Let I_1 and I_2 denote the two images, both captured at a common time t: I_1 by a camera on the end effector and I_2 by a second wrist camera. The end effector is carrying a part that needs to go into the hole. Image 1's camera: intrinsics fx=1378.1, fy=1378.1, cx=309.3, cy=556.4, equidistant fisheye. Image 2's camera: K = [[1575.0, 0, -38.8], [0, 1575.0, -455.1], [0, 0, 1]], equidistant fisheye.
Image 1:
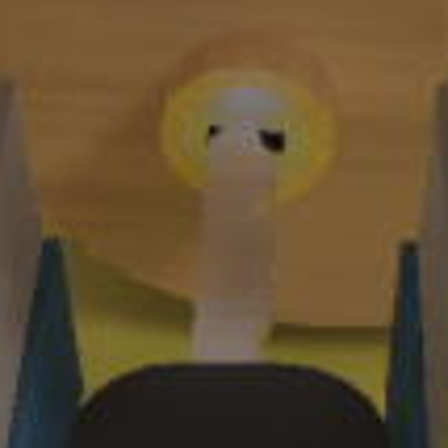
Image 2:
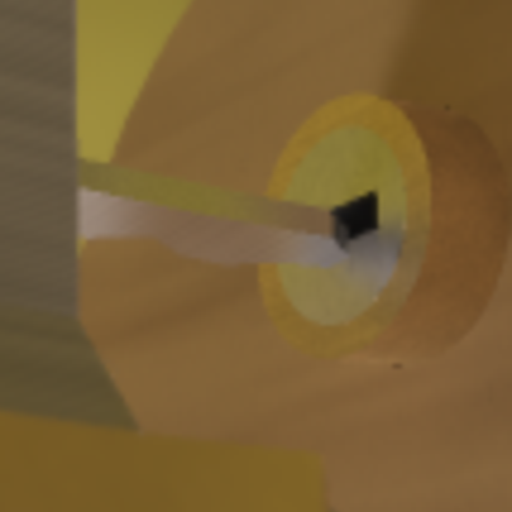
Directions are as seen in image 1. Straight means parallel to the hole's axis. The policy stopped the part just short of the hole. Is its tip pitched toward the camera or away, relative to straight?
Its tip is pitched toward the camera.
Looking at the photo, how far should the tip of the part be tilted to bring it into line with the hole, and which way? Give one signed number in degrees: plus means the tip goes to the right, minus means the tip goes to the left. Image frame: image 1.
4°
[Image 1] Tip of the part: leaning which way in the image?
Left
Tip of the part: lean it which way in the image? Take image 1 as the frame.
Right
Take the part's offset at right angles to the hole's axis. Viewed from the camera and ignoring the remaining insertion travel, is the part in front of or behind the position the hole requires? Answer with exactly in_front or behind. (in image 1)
in_front
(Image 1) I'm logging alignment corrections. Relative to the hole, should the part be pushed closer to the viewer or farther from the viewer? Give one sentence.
It should be pushed farther from the viewer.
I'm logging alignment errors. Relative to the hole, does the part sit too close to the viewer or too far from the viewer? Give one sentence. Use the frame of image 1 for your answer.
It sits too close to the viewer.
